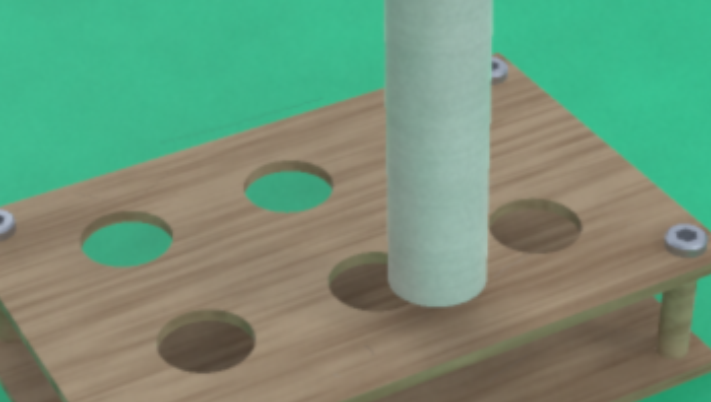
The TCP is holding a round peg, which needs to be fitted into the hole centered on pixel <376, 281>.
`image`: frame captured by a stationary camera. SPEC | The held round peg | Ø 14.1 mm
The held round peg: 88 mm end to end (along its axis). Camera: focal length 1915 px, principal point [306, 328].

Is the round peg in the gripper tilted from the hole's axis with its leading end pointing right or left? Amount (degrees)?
Right, 1°
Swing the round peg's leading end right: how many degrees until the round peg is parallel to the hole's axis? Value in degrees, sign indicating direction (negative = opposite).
-1
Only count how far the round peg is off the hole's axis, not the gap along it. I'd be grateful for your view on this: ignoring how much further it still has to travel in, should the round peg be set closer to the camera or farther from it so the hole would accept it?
farther
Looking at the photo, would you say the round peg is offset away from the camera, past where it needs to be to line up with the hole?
No
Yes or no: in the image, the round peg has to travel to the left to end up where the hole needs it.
Yes
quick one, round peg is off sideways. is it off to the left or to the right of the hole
to the right
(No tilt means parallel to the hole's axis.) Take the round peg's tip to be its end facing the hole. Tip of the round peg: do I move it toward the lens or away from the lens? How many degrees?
Away from the lens, 2°
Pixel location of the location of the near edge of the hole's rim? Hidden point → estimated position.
[375, 311]
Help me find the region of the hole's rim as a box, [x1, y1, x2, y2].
[328, 252, 424, 311]
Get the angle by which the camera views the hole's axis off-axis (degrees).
52°
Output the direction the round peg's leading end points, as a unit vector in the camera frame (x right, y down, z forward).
[0.04, 0.80, 0.60]
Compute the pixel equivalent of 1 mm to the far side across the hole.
4.2
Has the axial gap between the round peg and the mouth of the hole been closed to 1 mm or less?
No
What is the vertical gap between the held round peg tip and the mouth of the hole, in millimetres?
5.9 mm
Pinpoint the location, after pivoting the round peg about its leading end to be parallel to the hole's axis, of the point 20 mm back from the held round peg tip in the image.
[440, 162]
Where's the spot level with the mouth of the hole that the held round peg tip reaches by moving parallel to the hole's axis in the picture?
[436, 309]
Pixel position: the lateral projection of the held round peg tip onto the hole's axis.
[376, 249]
